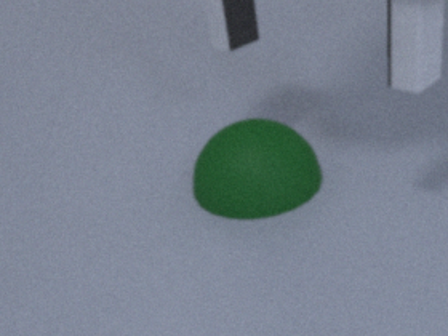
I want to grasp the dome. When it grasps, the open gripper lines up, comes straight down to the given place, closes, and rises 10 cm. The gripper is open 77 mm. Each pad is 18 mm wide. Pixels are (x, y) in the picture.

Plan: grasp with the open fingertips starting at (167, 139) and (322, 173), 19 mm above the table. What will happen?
It slips out of the fingers as they lift.
